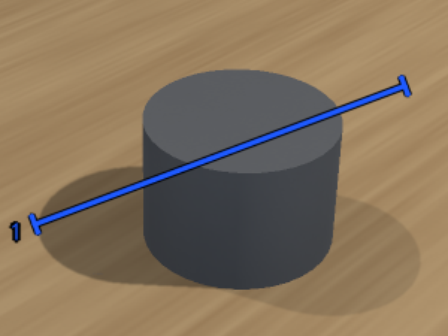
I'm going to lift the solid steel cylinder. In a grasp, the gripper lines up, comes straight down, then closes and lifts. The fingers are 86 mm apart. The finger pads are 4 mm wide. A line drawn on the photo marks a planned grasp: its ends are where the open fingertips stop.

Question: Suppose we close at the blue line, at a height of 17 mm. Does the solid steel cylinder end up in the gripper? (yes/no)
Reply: yes
